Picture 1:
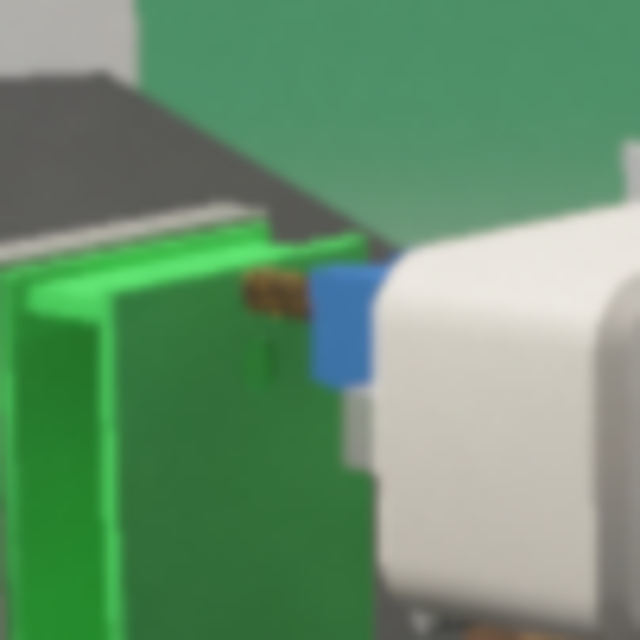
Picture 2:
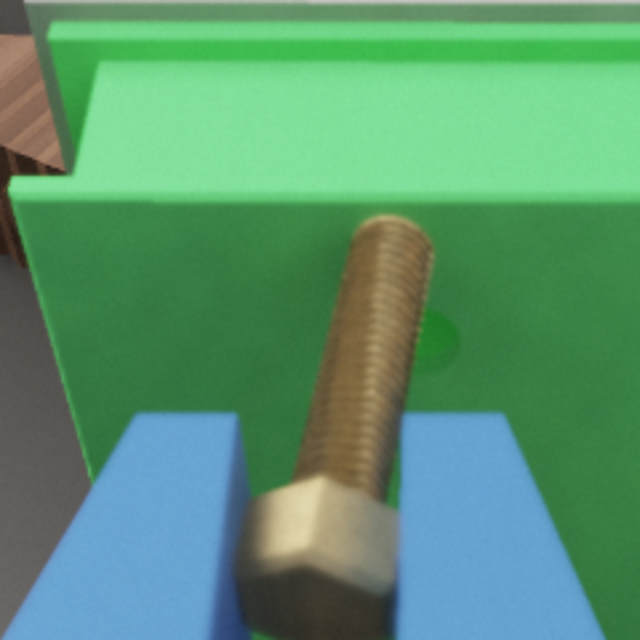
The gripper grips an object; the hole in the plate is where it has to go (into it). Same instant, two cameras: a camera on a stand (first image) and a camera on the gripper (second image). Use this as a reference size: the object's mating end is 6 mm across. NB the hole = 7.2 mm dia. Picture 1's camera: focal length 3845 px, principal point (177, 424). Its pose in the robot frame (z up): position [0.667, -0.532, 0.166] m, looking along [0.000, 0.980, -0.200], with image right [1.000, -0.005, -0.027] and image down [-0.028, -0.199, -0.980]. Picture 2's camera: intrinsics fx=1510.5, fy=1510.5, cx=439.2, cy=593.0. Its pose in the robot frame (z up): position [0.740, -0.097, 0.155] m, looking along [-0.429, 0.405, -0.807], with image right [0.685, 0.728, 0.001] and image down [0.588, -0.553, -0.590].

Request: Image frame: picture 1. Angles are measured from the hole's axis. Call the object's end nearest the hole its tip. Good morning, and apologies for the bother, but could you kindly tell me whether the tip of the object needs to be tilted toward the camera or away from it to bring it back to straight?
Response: Toward
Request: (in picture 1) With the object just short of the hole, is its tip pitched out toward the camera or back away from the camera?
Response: Back away from the camera
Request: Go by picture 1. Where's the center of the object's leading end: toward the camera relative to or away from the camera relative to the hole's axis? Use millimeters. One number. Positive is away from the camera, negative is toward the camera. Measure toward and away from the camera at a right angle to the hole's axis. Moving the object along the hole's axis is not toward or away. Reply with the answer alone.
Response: -3.6
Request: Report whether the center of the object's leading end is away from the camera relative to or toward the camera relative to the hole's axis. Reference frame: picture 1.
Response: toward
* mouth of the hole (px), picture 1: (260, 364)
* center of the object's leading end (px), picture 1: (256, 290)
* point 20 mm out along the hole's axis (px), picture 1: (378, 381)
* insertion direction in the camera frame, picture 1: [-0.73, -0.12, 0.67]
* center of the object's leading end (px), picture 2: (393, 247)
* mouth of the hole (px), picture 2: (413, 342)
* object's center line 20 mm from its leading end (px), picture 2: (345, 461)
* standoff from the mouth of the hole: 0.9 mm
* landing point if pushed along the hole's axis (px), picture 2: (393, 239)
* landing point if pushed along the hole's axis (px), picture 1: (251, 289)
